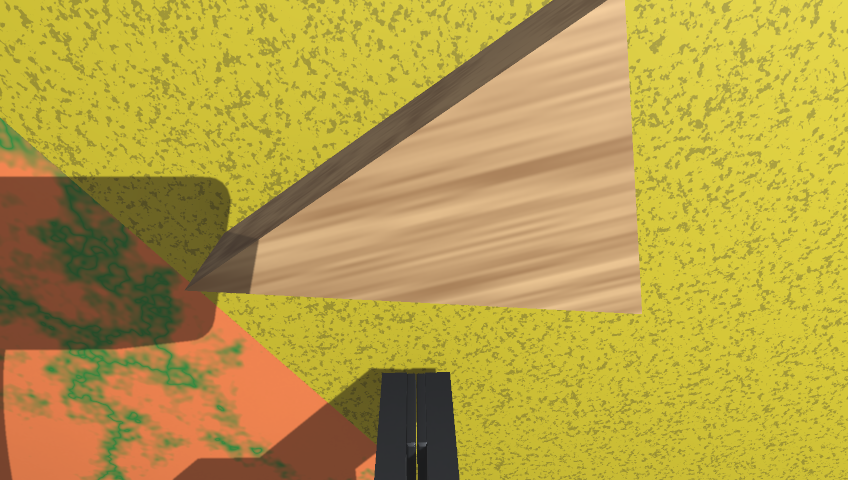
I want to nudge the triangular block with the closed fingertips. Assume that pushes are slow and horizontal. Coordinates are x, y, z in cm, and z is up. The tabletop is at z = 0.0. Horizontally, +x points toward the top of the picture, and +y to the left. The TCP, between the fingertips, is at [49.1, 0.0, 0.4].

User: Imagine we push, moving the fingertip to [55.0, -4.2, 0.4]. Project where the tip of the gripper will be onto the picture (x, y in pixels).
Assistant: [660, 147]

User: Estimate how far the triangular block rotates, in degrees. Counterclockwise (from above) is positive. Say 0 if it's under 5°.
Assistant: 42
